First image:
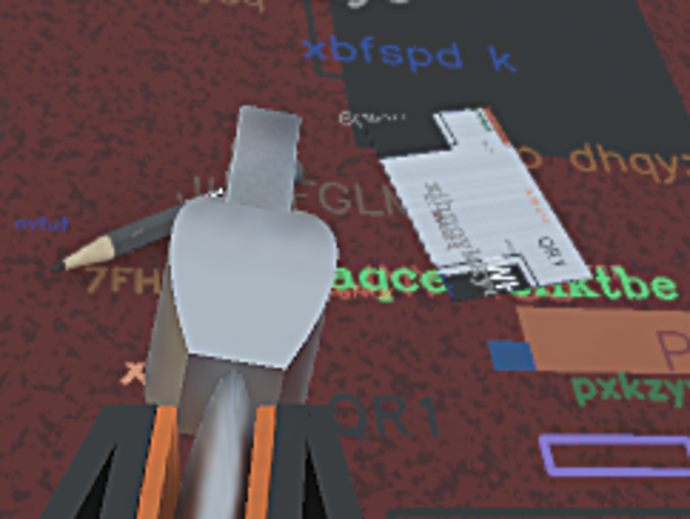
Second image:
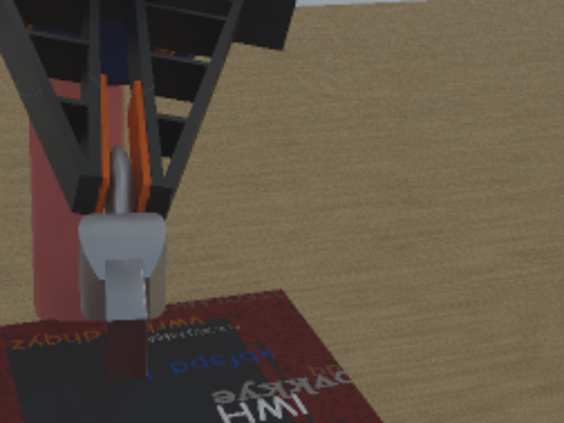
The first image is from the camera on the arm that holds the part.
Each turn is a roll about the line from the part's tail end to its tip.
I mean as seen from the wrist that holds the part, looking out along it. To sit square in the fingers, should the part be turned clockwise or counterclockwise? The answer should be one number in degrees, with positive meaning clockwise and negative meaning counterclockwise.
-12
